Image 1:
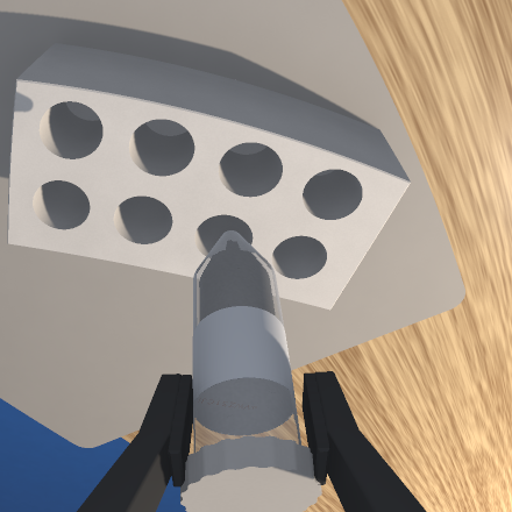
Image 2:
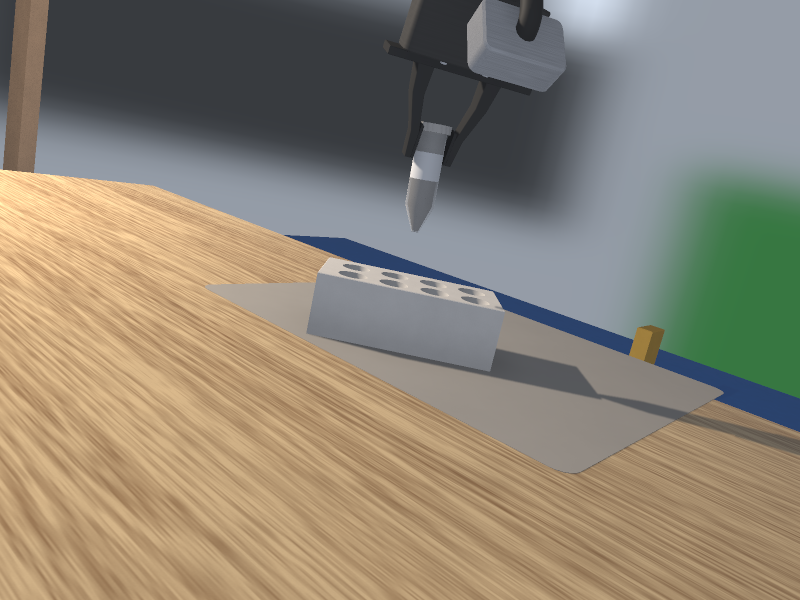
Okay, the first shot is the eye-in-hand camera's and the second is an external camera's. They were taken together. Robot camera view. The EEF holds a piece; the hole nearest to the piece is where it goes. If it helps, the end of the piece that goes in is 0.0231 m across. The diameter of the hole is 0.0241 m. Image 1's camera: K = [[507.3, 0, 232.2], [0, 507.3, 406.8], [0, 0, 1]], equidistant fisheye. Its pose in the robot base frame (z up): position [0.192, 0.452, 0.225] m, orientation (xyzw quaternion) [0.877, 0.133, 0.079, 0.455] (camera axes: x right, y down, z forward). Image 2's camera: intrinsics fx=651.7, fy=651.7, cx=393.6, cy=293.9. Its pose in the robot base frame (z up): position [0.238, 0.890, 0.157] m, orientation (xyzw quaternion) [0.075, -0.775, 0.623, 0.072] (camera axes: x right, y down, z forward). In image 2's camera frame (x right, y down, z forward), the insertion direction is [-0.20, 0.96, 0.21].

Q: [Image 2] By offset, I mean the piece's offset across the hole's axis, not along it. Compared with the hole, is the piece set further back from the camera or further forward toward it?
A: Further back
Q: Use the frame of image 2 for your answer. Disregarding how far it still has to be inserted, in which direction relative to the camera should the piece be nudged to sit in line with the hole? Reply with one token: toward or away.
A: toward
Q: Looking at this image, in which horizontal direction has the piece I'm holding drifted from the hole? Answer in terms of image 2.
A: To the right.
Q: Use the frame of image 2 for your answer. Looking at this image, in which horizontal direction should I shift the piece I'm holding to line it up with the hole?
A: To the left.
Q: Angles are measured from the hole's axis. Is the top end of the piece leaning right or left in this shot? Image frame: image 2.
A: Left.
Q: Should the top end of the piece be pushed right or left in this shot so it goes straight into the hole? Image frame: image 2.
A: Right.
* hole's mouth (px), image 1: [250, 170]
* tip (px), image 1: [230, 237]
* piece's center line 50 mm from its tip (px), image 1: [241, 363]
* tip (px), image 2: [414, 231]
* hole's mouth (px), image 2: [393, 283]
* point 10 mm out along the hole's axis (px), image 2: [396, 271]
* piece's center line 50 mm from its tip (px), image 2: [425, 169]
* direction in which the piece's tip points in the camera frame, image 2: [-0.17, 0.96, 0.21]
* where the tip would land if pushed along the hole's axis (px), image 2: [403, 285]
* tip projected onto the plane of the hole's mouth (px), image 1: [229, 169]
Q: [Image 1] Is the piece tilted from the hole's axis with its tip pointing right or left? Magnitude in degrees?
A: left, 2 degrees
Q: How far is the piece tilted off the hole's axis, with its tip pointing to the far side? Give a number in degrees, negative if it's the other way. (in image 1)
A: -1
